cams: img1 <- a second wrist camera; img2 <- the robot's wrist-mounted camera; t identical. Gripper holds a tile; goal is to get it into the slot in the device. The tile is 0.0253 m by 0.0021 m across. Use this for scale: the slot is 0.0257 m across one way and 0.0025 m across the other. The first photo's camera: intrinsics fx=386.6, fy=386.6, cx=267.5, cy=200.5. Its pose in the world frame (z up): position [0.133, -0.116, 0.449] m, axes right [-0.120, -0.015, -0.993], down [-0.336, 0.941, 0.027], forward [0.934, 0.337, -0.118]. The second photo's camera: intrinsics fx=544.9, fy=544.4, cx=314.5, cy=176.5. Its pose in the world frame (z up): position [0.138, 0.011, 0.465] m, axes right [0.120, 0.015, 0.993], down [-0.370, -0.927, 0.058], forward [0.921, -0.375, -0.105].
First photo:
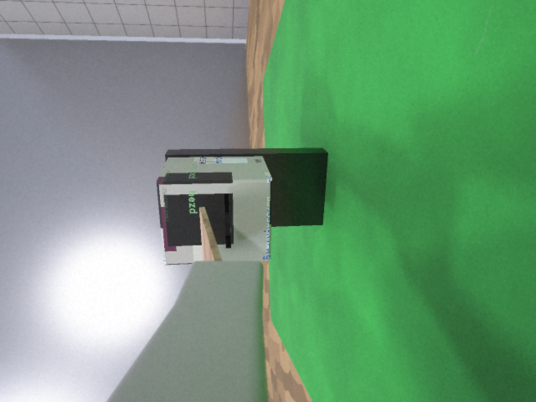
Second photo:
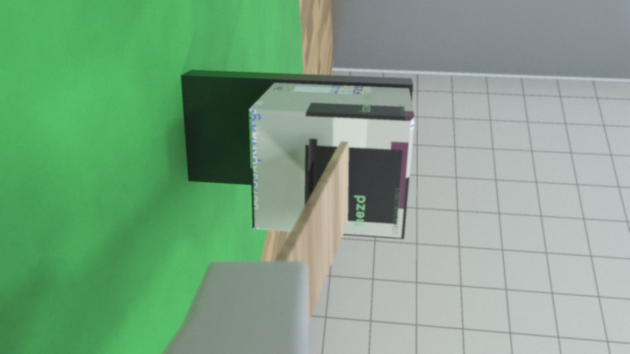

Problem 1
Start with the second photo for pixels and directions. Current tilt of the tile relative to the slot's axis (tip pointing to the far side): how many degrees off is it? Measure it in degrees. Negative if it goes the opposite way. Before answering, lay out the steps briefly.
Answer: If it were straight, the tile would be seen about 22° from end-on
It's seen about 28° from end-on
Its tail end leans 28 - 22 = 6° to the far side, so its tip points to the near side
Answer: -6
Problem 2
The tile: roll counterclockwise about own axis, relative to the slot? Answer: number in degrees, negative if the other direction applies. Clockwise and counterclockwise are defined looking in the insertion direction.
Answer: 1
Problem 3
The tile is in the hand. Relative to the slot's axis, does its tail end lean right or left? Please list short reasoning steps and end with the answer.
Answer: Tip at (344, 182)
30 mm back along its center line: (319, 238)
If it were straight, that would be at (335, 230)
The difference has a component of 13.4 px left
At about 4.3 px/mm, that's 13.4 / 4.3 = 3.1 mm
Its tail end leans asin(3.1 / 30) = 6° that way, so its tip points right
Answer: left
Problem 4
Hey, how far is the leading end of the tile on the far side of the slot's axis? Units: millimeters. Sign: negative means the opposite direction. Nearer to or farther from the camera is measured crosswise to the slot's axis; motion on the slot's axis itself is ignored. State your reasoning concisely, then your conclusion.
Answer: The second photo: tip at (344, 182), slot at (312, 179)
The first photo: tip at (203, 236), slot at (227, 221)
Let g be the gap along the axis, d the offset away from the second photo's camera, and s the offset to the right in the second photo
s ≈ 9.2 mm
In the second photo it looks -2.1 mm out along the axis: 0.38 g + 0.92 d - 0.07 s = -2.1
In the first photo it looks 5.5 mm out along the axis: 0.4 g - 0.89 d - 0.23 s = 5.5
Solving: g = 8.1 mm, d = -4.9 mm
Answer: -4.9
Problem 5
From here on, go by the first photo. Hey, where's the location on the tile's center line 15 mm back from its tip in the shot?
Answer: (207, 250)
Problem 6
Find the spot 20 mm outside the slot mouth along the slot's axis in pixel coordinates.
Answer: (229, 242)
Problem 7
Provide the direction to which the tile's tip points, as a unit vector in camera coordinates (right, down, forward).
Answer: [-0.24, -0.26, 0.93]
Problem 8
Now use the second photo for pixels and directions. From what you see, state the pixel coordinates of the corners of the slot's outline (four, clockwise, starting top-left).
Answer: (308, 138), (317, 138), (315, 218), (307, 218)
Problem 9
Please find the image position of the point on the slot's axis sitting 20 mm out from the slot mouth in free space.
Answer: (303, 206)
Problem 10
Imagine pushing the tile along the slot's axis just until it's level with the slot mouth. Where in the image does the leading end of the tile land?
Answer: (346, 172)
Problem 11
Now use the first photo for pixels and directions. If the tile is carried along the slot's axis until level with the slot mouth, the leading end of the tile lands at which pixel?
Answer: (204, 228)
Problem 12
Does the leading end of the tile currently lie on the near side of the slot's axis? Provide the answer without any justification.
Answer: no
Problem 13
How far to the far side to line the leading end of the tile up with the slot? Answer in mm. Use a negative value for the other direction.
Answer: -3.2
